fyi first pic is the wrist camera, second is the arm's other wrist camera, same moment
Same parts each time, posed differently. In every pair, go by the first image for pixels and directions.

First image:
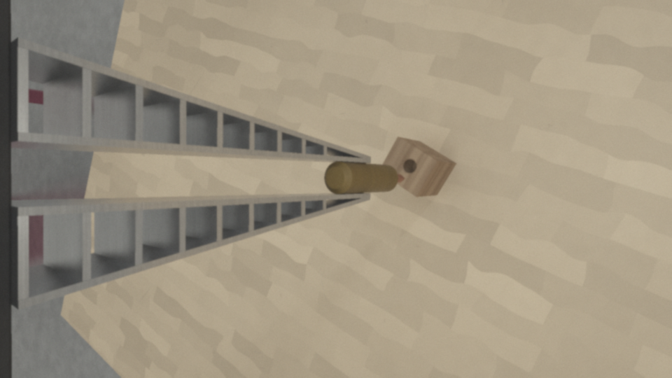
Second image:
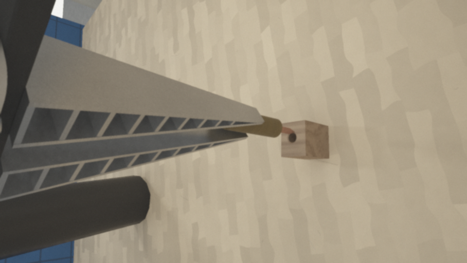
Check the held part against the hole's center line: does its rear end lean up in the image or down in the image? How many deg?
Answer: 0 deg

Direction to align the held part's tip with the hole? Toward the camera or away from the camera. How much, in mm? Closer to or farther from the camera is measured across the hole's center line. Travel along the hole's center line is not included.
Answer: Toward, 0.3 mm
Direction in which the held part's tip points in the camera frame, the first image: [0.53, -0.01, 0.85]

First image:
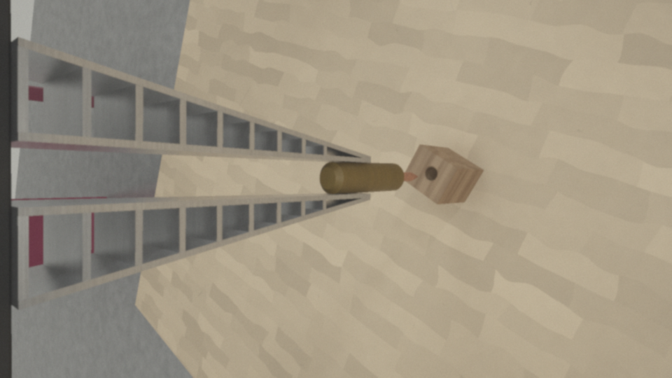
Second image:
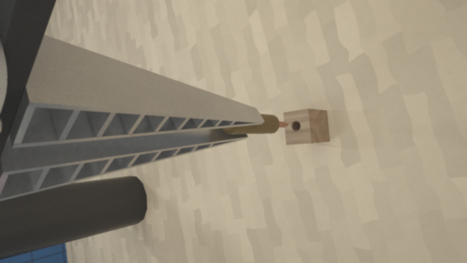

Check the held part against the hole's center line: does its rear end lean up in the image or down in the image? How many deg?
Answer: Down, 1 deg
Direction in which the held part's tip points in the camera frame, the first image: [0.66, -0.03, 0.75]

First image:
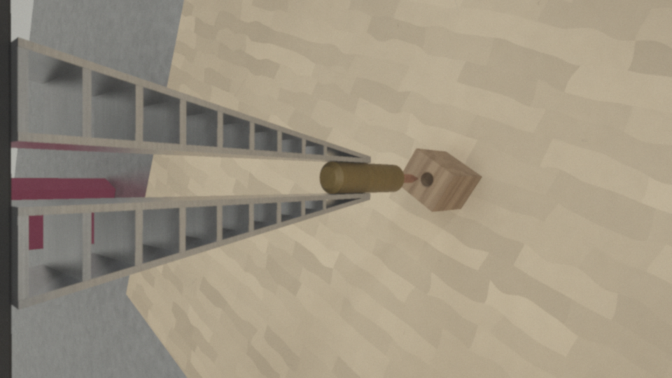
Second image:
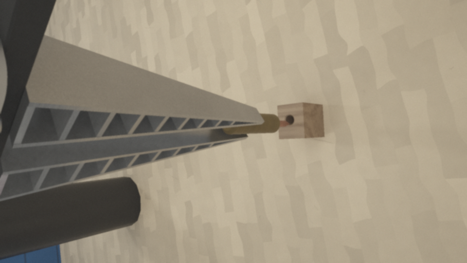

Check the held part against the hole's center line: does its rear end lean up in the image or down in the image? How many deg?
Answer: 0 deg

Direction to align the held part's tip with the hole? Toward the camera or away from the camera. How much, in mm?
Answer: Toward, 3.0 mm
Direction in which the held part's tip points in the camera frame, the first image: [0.66, -0.01, 0.75]
